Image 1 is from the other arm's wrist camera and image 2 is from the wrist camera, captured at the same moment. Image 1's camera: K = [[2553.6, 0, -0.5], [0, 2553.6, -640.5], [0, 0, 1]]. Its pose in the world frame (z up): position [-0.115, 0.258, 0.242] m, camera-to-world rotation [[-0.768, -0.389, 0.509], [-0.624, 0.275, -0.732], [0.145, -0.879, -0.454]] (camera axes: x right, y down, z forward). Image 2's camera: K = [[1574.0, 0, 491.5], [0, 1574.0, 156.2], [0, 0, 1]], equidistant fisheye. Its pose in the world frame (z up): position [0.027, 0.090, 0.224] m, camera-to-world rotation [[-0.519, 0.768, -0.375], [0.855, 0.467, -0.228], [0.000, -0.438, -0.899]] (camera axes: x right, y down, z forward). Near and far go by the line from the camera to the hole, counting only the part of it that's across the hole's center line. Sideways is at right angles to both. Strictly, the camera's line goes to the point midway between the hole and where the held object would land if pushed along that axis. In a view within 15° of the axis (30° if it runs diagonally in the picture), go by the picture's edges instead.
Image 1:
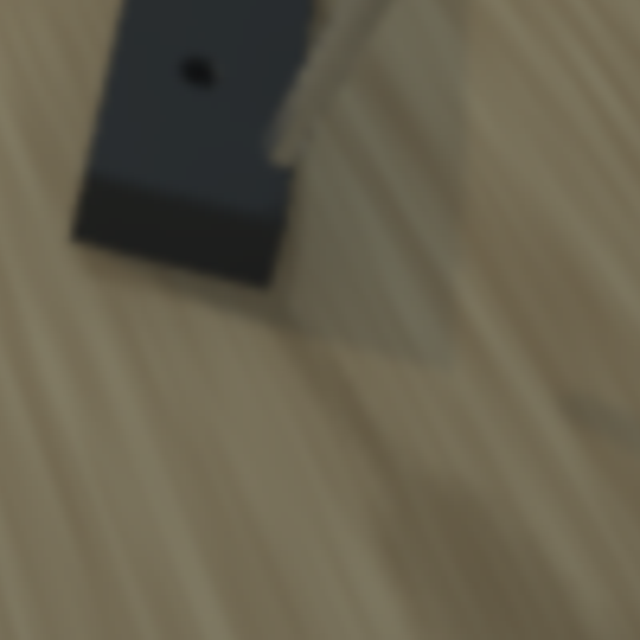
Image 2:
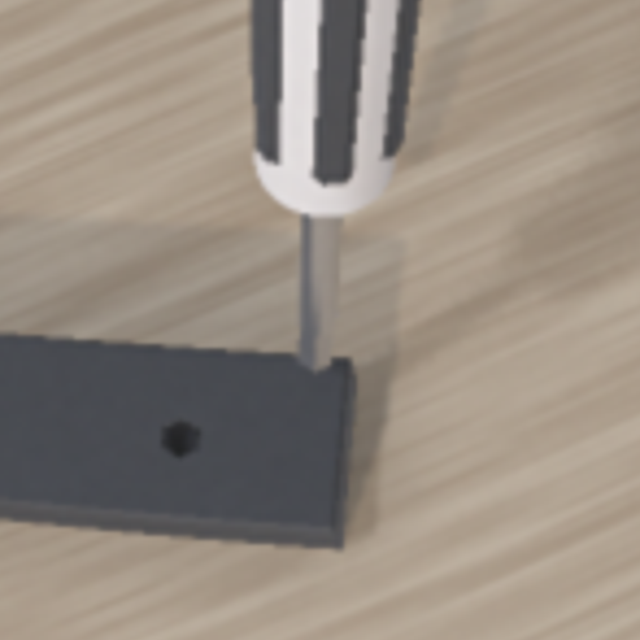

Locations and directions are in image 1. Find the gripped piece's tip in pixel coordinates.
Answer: [279, 150]
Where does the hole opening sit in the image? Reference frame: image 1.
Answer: [200, 71]
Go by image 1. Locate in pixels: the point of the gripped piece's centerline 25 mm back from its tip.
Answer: [355, 22]
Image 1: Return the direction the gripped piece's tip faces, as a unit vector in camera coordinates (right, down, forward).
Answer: [-0.30, 0.78, 0.56]
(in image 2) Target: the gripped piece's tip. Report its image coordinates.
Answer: [315, 356]
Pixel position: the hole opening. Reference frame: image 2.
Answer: [181, 437]
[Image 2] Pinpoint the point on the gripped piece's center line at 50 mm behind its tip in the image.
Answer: [325, 140]
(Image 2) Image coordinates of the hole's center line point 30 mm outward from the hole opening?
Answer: [136, 370]
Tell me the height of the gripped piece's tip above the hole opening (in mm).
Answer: 7.3 mm
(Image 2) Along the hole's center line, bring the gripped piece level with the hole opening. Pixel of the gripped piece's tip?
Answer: [320, 373]
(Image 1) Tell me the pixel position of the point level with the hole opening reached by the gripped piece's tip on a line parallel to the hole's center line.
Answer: [268, 194]
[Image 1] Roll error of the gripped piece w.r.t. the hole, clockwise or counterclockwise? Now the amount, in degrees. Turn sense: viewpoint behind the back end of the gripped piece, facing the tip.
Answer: Can't tell exactly from this view: somewhere between 12° clockwise and 17° counterclockwise. A closer look or another angle would help.
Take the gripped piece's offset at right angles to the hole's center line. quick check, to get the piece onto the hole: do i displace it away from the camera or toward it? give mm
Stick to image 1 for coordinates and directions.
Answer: away from the camera, 18.2 mm
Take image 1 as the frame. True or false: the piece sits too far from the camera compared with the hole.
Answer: False
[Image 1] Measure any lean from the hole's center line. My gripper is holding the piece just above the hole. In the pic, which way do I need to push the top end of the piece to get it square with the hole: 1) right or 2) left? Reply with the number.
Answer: 2
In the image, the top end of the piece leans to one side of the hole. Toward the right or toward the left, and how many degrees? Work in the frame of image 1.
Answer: Toward the right, 11°
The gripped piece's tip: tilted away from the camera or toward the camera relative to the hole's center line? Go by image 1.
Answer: away
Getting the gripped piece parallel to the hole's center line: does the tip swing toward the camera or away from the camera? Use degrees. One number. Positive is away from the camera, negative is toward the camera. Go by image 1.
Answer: -6
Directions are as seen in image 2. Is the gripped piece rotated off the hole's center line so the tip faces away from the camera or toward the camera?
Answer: toward
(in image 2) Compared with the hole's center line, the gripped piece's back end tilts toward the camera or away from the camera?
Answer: away
